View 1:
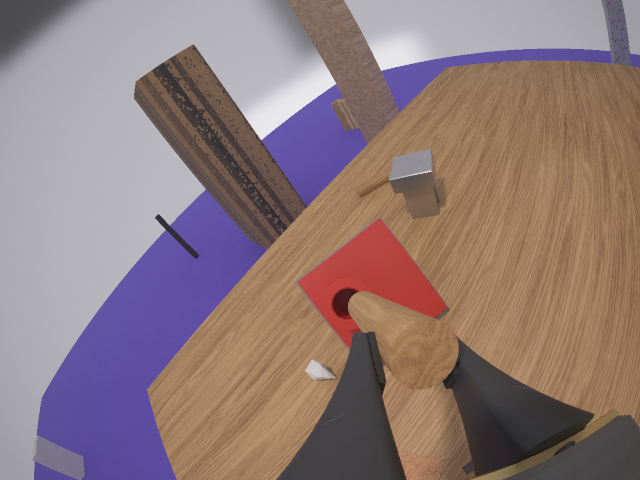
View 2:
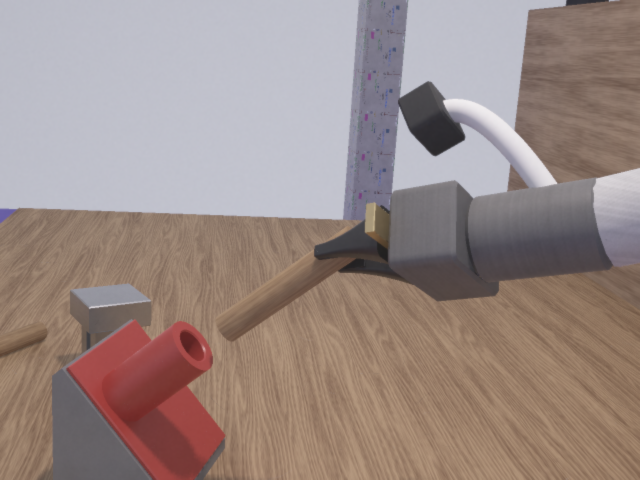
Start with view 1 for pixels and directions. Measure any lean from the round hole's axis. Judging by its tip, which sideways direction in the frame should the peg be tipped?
Right
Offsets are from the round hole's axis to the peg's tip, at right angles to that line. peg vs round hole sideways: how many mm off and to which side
8.1 mm, right
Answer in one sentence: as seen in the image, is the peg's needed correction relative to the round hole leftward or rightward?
Its needed correction is leftward.
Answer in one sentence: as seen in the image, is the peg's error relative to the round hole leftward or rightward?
Its error is rightward.
